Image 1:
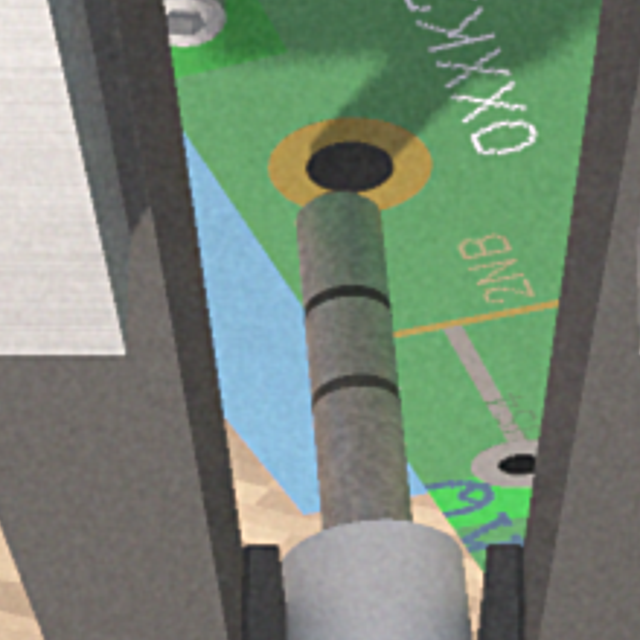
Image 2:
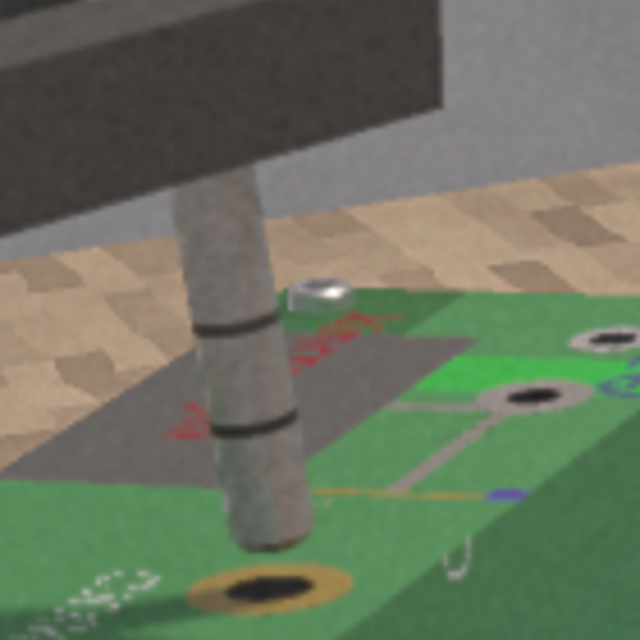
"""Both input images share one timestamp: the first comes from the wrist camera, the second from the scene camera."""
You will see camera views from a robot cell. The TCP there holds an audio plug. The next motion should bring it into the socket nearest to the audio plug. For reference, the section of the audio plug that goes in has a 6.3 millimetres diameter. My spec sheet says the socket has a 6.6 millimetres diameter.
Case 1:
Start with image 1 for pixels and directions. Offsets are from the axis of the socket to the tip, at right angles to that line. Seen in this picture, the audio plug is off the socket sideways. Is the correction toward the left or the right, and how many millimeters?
Toward the right, 1 mm
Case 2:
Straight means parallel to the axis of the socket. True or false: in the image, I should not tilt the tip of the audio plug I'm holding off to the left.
True
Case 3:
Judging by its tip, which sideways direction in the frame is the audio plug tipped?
Left
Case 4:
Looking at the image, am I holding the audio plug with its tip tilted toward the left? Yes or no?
Yes
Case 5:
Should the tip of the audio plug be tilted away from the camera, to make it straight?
No
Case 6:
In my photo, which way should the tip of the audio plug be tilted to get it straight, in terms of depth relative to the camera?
Toward the camera
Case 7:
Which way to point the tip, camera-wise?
Toward the camera.
